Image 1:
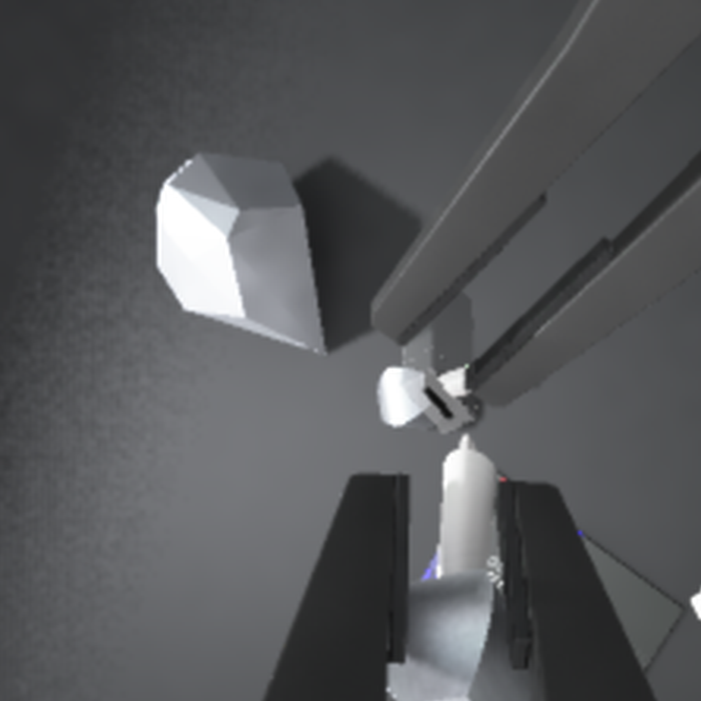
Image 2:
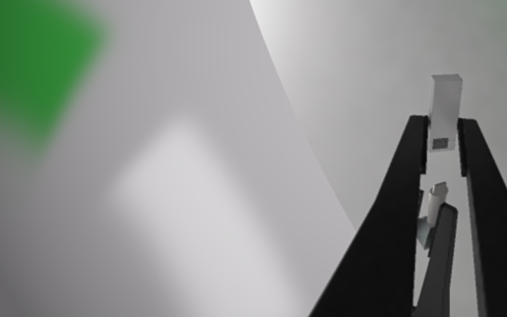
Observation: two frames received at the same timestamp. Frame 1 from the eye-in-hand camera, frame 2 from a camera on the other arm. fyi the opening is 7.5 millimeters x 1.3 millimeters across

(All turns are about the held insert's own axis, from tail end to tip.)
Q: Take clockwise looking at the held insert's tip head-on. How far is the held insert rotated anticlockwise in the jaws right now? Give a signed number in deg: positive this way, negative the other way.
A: -26
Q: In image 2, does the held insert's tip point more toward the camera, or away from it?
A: Toward
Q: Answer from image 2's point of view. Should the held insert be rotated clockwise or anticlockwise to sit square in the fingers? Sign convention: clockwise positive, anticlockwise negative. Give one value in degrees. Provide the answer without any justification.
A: -26
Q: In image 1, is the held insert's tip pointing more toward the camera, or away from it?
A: Away
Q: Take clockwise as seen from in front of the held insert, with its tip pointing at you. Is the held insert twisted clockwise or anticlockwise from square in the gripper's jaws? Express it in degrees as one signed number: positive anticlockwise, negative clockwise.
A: -26
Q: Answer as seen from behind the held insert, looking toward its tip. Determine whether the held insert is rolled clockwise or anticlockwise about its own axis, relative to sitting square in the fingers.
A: Anticlockwise
